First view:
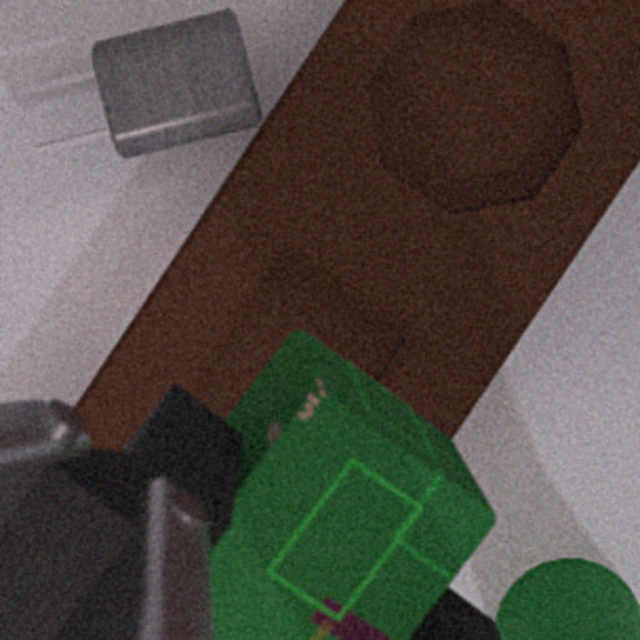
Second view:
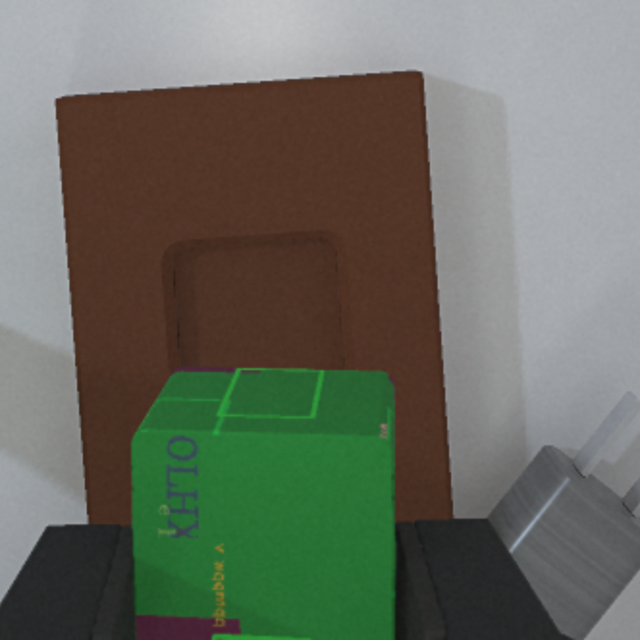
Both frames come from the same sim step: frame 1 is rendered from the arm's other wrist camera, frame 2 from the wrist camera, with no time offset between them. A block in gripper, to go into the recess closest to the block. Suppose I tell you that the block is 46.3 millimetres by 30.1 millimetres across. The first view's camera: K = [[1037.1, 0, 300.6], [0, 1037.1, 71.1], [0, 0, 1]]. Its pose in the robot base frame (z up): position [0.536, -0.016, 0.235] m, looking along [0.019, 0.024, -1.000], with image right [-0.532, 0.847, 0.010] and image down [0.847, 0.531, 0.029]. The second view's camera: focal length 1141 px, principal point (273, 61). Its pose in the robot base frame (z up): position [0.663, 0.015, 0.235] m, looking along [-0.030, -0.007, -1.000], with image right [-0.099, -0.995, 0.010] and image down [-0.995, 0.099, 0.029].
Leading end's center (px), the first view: (282, 506)
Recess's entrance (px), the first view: (285, 389)
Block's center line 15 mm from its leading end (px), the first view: (293, 562)
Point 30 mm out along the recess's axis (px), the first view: (285, 444)
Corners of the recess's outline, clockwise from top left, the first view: (286, 253), (411, 336), (285, 523), (160, 441)
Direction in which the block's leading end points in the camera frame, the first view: [-0.11, -0.09, 0.99]
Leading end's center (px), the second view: (283, 538)
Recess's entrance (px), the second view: (262, 369)
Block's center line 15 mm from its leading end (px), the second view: (271, 595)
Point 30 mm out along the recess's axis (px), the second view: (262, 423)
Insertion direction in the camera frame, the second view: [-0.01, -0.03, 1.00]
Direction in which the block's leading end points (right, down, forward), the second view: [0.11, -0.05, 0.99]
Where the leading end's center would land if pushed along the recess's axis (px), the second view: (277, 386)
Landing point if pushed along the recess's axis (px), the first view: (284, 368)
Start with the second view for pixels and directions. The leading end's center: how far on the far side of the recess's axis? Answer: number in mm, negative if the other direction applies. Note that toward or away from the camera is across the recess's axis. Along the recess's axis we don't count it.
3.4
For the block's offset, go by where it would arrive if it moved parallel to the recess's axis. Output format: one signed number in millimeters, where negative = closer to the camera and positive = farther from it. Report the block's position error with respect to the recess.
3.4
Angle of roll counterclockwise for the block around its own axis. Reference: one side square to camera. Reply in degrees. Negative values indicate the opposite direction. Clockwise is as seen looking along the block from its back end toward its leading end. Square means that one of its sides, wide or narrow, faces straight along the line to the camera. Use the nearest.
13
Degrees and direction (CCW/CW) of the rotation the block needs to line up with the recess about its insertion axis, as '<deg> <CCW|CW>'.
3 CCW
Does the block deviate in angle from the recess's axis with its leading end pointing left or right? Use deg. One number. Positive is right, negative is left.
7
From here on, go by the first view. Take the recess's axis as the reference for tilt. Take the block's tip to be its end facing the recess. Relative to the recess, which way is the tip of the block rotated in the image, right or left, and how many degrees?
Left, 6 degrees
